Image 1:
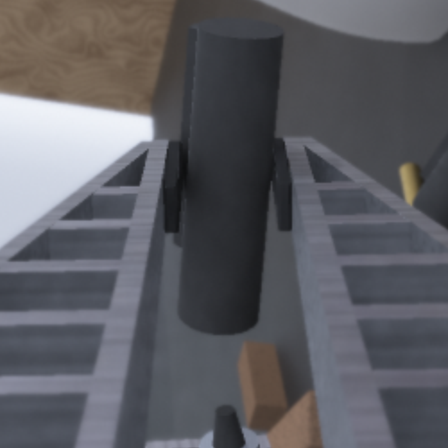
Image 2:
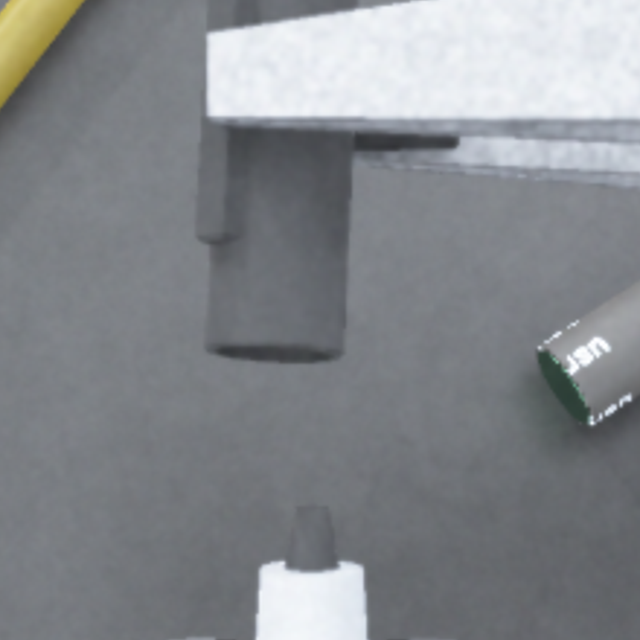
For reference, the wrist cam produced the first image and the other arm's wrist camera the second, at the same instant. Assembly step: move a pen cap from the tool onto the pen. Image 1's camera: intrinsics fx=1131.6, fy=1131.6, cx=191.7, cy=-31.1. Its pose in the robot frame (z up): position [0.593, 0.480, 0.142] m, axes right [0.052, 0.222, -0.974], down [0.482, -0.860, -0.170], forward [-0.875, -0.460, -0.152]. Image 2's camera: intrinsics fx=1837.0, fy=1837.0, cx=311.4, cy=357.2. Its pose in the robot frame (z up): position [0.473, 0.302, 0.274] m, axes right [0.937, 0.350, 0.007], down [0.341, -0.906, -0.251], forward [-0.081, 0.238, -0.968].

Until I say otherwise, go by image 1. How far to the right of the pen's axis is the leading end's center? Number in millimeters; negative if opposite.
1

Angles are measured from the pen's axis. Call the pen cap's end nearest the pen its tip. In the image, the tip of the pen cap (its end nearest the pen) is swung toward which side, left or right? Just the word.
left

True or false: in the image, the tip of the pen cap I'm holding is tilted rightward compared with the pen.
False

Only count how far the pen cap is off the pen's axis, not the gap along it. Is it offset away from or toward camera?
Away

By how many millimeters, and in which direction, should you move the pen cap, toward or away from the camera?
4 mm toward the camera

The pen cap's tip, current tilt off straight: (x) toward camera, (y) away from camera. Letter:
y

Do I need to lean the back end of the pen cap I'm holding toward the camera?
No.
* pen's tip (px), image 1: (225, 410)
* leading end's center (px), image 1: (217, 315)
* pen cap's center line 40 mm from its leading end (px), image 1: (236, 87)
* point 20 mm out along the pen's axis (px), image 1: (212, 298)
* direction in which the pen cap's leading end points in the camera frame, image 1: [-0.07, 0.98, 0.19]
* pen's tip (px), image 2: (311, 507)
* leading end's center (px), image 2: (273, 354)
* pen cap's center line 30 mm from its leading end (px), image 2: (288, 58)
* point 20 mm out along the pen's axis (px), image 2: (311, 304)
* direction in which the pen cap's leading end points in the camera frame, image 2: [-0.05, 0.99, -0.13]
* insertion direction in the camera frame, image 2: [0.00, 1.00, 0.05]
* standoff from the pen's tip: 15 mm
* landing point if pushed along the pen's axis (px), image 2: (274, 506)
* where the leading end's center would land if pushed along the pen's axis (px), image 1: (226, 397)

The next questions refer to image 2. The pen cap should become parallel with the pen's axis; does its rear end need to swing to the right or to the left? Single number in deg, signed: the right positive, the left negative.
-3

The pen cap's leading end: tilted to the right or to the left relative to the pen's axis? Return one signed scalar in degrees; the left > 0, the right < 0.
3
